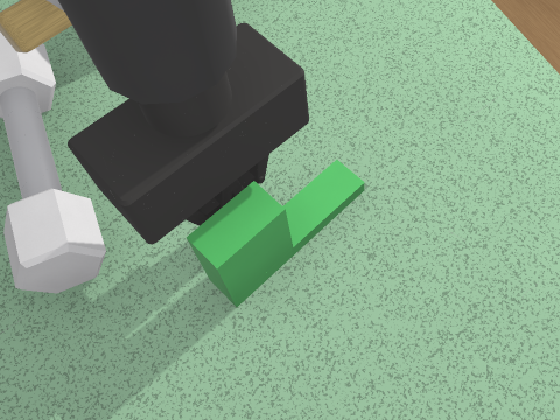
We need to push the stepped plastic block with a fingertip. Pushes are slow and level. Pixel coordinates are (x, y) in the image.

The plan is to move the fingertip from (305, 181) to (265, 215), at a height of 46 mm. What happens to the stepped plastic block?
It slides along with almost no turn.
